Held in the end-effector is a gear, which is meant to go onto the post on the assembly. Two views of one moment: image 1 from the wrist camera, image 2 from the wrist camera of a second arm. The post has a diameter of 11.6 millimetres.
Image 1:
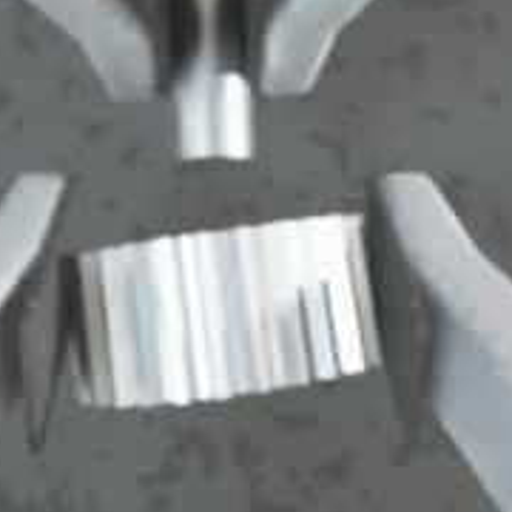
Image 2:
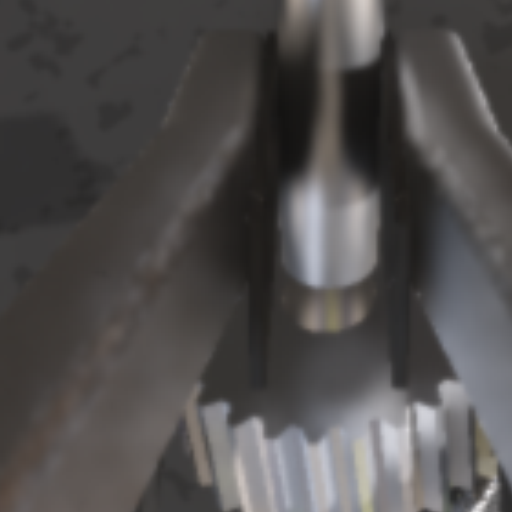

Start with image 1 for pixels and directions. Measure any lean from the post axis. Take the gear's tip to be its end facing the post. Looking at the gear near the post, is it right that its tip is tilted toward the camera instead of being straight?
Yes

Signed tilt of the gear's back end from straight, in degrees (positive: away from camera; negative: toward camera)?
+5°

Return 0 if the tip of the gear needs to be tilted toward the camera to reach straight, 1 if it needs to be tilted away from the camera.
1

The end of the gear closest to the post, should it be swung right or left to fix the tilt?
It should be swung right.

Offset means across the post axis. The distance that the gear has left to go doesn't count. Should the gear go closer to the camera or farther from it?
Closer
